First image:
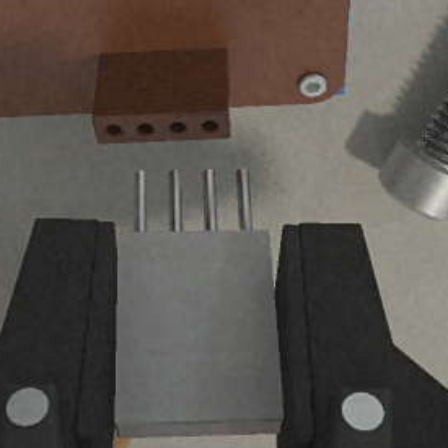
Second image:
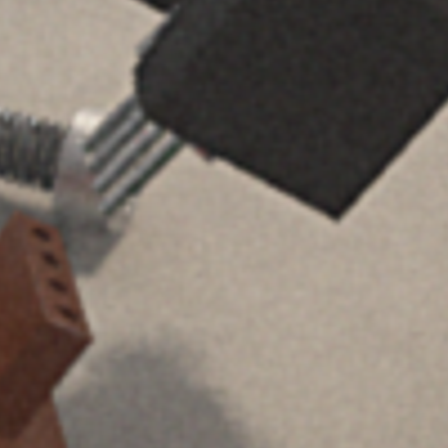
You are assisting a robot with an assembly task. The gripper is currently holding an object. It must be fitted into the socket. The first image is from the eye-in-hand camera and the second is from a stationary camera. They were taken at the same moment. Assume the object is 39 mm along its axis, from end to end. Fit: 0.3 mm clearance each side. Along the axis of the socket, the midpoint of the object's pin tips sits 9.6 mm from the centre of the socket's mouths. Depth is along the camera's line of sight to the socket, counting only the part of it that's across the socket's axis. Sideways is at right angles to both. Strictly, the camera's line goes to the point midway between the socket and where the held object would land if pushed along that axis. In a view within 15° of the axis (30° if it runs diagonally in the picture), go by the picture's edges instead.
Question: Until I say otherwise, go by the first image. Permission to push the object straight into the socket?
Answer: Not yet. Swing the object's rear end 3° to the left and 10° toward the viewer, pivoting on its leading end. Roll it 5° anticlockwise, as seen from its rear end. Shift the object 4.9 mm to the left and 0.7 mm away from the viewer. Then guide it straight in.
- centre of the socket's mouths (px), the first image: (161, 129)
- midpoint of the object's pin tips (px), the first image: (191, 173)
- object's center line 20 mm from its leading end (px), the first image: (195, 295)
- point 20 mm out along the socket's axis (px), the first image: (156, 228)
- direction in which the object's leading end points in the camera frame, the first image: [-0.04, -0.86, 0.51]
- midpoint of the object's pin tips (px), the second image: (95, 179)
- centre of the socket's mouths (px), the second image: (54, 271)
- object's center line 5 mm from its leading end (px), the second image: (128, 147)
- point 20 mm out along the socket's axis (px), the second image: (161, 128)
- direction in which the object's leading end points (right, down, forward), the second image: [-0.63, 0.69, 0.36]
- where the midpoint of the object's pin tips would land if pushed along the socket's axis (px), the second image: (46, 246)
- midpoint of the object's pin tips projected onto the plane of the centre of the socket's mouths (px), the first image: (192, 127)
